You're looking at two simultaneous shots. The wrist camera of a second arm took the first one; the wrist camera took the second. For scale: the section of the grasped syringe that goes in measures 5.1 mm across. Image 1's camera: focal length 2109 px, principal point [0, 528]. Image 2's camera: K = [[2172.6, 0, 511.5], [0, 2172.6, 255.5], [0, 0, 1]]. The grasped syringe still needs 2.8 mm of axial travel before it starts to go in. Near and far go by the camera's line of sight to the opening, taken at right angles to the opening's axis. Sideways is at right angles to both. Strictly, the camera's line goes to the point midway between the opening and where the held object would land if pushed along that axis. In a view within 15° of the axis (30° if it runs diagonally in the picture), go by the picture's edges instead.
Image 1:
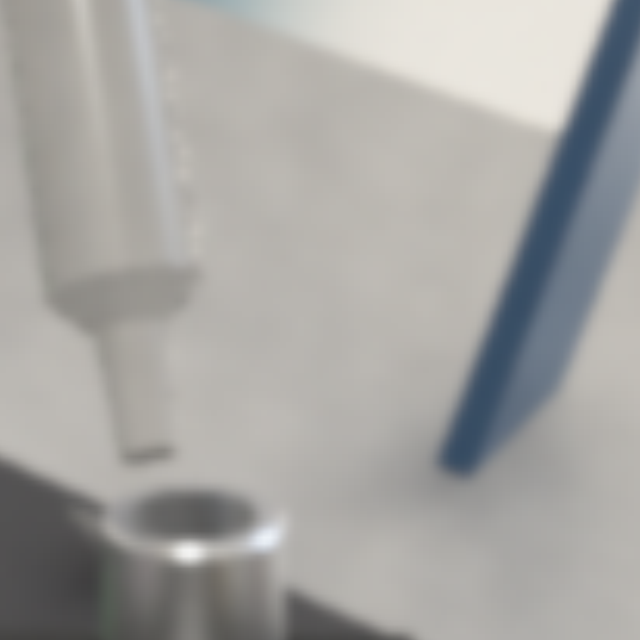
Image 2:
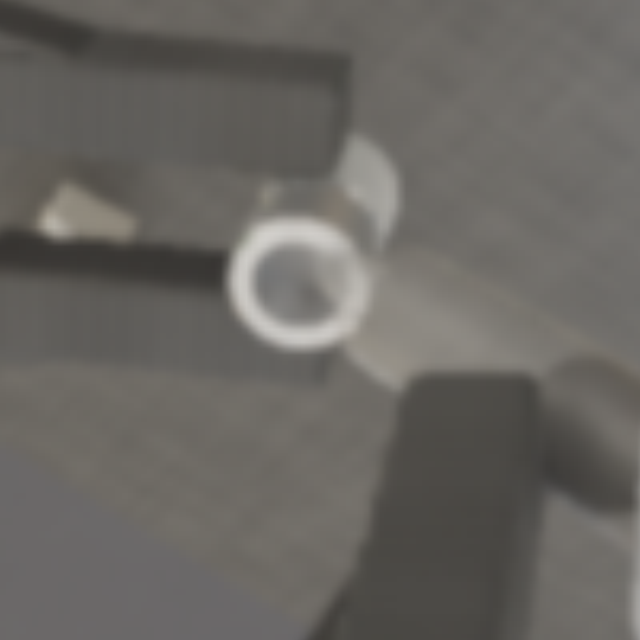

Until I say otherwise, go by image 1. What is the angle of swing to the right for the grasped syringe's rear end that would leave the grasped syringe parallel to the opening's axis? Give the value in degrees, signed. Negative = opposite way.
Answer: +9
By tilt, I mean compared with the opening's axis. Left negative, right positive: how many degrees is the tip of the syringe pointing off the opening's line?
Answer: 9°
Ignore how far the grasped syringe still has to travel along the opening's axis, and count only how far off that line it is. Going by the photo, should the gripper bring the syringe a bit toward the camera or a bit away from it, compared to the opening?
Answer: A bit toward the camera, 4 mm.
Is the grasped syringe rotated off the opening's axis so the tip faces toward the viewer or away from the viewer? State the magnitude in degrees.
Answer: 32 deg toward
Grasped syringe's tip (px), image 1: [149, 455]
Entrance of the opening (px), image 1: [192, 515]
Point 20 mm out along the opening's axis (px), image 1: [193, 228]
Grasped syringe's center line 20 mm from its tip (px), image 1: [107, 182]
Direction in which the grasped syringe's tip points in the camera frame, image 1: [0.14, 0.98, -0.17]
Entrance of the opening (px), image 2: [298, 285]
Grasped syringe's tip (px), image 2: [338, 272]
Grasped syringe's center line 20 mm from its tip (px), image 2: [440, 335]
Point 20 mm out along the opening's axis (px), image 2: [259, 386]
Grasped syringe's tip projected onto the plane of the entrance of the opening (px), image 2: [343, 260]
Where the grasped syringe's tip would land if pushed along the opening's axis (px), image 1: [150, 493]
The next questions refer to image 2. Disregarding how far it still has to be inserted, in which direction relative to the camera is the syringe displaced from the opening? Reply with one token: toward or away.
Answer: toward
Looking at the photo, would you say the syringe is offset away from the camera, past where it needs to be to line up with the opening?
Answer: No
